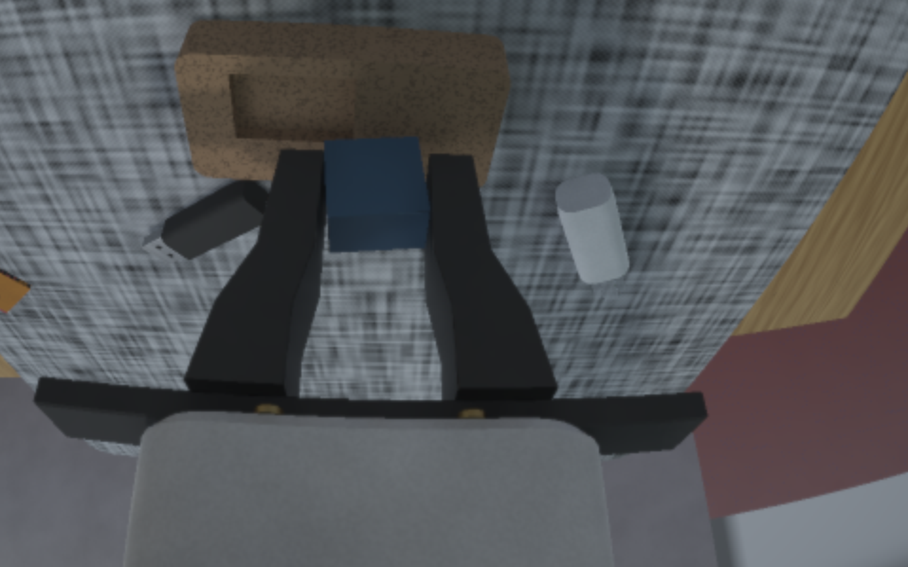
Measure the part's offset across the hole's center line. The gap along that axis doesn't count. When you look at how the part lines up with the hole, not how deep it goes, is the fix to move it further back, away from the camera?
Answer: No
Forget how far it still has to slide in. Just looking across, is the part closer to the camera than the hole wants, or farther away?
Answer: farther away
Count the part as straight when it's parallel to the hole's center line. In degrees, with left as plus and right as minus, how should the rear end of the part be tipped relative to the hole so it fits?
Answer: +6°
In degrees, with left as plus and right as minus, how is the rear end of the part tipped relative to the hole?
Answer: -6°
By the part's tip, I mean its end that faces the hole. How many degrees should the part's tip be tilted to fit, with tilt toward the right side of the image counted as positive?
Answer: 6°
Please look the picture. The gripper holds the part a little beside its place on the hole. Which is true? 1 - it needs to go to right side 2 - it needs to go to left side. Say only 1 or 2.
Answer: 2
